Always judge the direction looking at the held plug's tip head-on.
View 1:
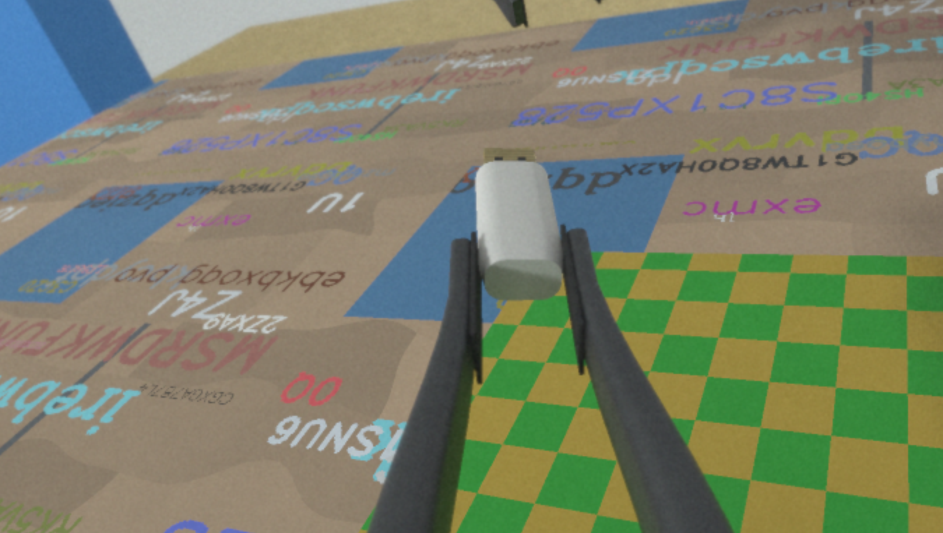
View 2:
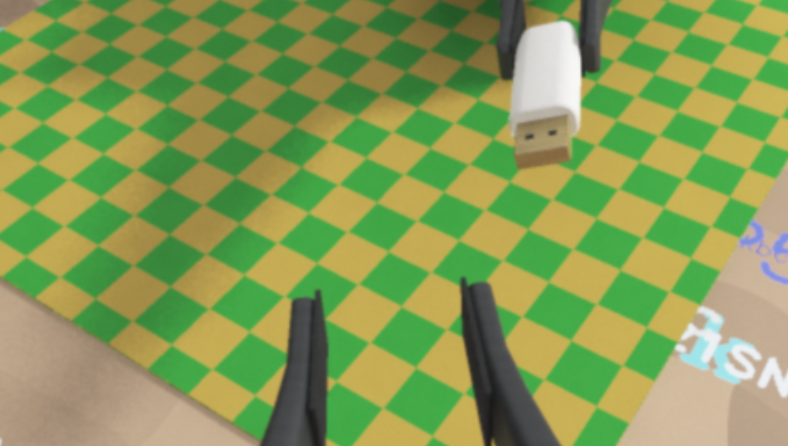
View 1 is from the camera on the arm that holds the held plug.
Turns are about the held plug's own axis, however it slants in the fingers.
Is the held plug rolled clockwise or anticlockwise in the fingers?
anticlockwise
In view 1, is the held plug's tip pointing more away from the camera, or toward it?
away
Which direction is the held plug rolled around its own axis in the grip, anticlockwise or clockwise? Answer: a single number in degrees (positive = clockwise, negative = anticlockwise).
-7
